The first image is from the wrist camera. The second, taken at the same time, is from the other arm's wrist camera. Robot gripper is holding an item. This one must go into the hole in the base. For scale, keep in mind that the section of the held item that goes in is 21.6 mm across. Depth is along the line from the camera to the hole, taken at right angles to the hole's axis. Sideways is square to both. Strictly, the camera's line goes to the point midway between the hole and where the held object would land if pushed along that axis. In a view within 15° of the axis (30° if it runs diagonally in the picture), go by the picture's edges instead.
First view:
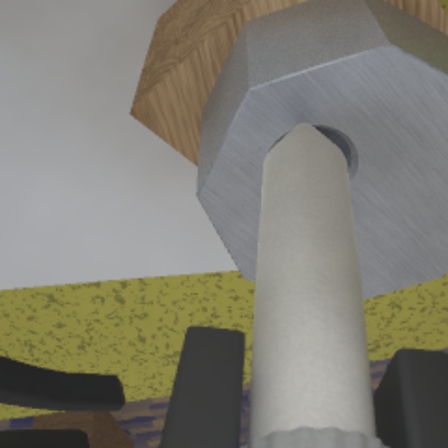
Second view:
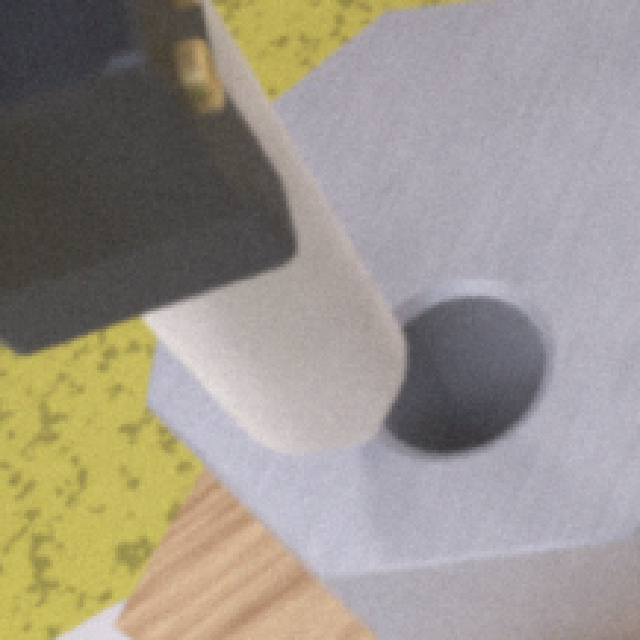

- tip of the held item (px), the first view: (304, 130)
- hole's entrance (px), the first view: (312, 165)
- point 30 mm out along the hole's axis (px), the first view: (325, 229)
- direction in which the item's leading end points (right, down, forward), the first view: [-0.02, -0.76, 0.65]
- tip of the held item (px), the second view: (359, 425)
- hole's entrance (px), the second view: (456, 366)
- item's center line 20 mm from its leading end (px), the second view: (317, 368)
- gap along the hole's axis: 3.8 mm
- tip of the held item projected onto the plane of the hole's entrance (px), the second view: (367, 437)
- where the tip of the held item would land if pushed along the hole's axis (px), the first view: (303, 124)

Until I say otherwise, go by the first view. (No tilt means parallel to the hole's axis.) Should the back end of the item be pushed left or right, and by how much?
Right, 5°

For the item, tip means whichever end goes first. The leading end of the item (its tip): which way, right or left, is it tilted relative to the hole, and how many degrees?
Right, 5°

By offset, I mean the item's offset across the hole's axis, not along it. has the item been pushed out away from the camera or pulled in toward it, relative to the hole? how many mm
pulled in toward the camera, 14.9 mm

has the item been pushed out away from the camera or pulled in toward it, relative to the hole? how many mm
pulled in toward the camera, 14.9 mm
